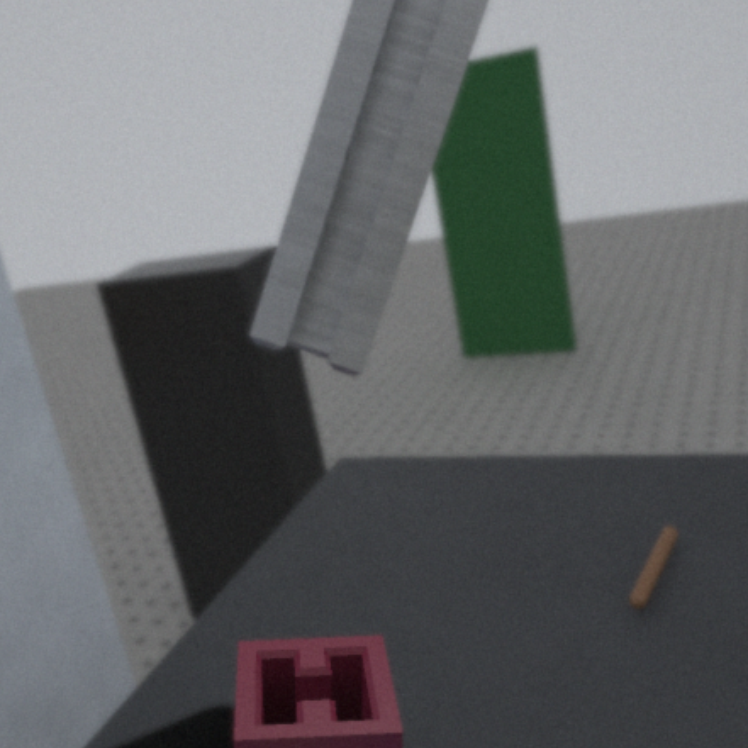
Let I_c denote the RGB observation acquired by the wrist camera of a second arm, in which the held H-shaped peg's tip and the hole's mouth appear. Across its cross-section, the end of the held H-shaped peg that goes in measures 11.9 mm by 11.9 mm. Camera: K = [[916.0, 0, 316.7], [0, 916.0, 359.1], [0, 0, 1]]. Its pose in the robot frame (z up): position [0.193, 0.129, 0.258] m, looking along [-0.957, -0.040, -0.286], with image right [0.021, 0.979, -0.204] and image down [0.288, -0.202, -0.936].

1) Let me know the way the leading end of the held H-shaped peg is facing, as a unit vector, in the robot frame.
[0.05, -0.49, -0.87]

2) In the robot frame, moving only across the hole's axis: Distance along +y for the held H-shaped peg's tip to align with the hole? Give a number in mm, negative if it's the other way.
-0.2

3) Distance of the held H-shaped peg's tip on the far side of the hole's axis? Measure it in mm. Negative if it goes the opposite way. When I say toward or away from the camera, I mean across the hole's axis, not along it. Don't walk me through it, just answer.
3.9

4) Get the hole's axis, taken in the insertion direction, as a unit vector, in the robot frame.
[0.00, -0.19, -0.98]

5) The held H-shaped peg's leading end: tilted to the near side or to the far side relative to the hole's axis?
near side

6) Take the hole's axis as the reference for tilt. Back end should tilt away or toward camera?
toward

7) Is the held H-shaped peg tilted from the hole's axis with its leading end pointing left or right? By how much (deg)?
left, 18 degrees

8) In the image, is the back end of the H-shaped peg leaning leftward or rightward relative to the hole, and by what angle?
Rightward, 18°

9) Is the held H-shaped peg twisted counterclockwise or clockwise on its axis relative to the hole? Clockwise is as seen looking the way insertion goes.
clockwise

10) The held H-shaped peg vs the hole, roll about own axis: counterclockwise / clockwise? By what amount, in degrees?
clockwise, 10 degrees

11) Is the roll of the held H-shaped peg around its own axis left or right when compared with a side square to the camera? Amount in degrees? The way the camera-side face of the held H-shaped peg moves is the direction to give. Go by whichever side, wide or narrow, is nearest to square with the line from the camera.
left, 3 degrees

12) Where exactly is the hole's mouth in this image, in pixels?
[314, 683]

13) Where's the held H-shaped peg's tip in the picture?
[310, 350]

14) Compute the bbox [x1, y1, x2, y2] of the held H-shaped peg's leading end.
[256, 329, 360, 374]

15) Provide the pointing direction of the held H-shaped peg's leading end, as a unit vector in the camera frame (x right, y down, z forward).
[-0.30, 0.93, 0.22]

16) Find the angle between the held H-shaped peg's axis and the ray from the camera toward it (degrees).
78 degrees

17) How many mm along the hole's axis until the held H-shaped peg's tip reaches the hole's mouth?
38.2 mm

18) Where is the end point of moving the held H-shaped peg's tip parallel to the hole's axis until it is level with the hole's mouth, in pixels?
[315, 662]

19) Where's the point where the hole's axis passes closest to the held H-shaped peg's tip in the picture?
[309, 361]
